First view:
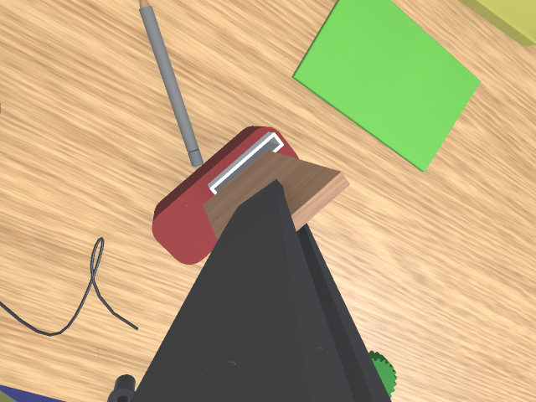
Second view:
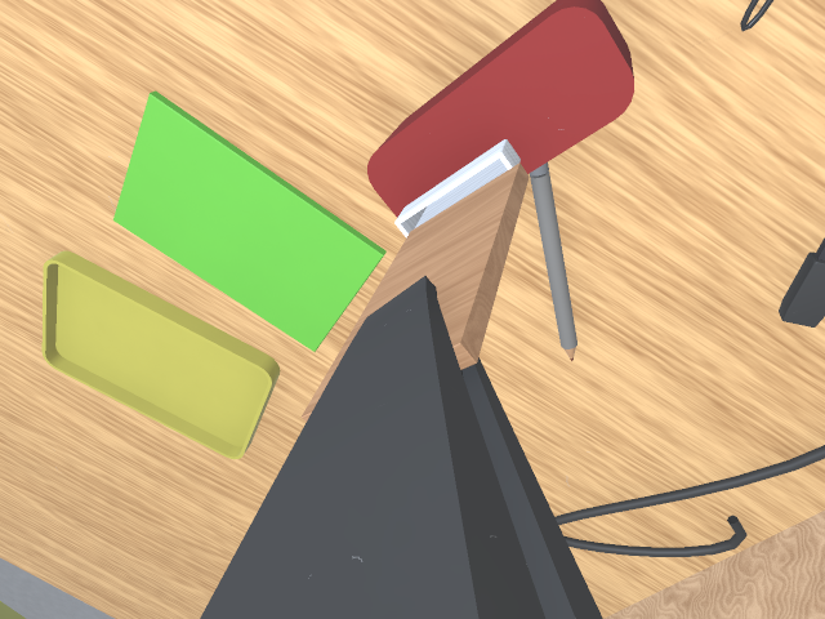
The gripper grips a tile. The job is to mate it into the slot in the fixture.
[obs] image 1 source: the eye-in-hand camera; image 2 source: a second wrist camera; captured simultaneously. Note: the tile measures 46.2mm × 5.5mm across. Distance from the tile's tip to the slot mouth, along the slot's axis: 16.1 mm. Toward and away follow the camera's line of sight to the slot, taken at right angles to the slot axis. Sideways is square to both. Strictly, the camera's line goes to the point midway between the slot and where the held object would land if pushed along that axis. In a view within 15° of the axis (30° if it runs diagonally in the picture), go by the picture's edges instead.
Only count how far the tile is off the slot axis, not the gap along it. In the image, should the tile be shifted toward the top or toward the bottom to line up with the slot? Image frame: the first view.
Toward the top
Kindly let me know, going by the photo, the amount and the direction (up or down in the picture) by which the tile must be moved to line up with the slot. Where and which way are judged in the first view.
Up, 5.9 mm
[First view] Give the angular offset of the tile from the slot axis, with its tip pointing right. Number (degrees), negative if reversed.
0
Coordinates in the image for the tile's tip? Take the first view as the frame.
(238, 180)
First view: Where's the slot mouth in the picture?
(247, 166)
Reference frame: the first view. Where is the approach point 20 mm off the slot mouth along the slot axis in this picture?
(254, 170)
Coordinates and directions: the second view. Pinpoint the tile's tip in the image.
(466, 205)
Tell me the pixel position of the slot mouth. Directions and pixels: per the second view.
(452, 199)
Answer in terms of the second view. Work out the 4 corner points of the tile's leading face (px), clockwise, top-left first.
(410, 231), (520, 162), (529, 176), (419, 242)
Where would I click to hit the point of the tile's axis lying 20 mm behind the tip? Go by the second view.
(454, 232)
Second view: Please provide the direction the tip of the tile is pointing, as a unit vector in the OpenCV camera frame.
[0.26, -0.56, 0.79]
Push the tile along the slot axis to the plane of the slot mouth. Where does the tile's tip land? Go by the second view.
(475, 186)
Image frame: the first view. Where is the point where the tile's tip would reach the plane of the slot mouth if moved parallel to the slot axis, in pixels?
(233, 176)
